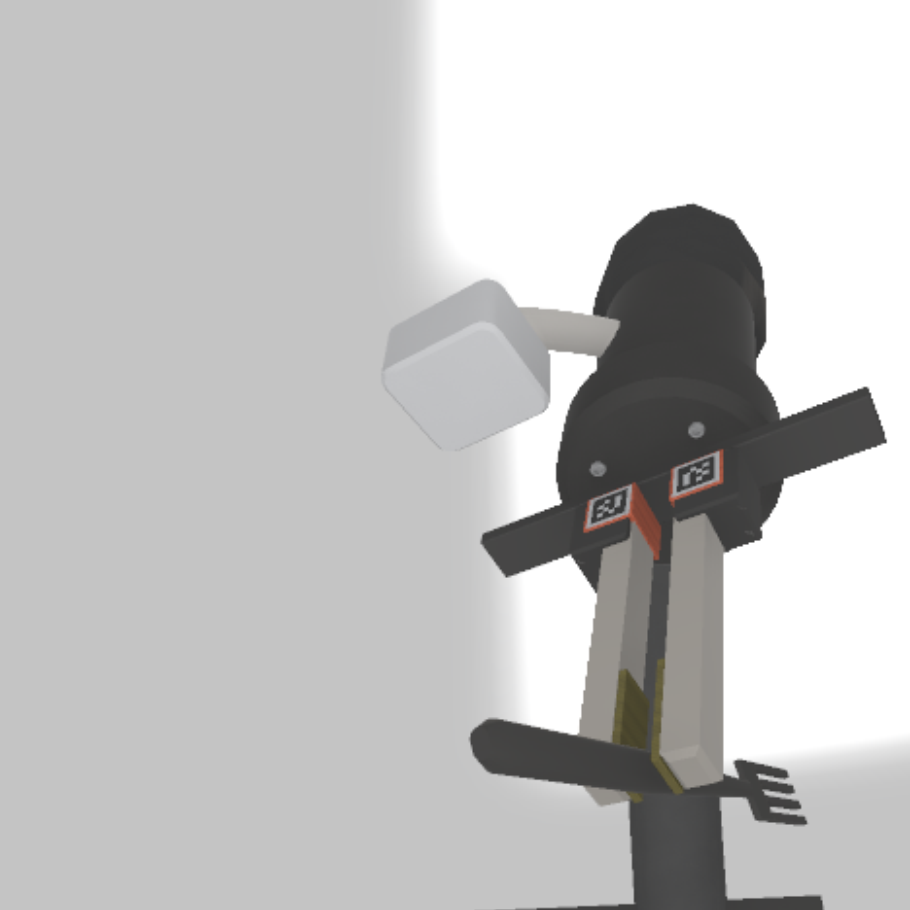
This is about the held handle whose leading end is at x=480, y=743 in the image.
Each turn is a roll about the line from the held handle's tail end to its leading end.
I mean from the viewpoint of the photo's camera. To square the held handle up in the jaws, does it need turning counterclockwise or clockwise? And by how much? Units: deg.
10° clockwise
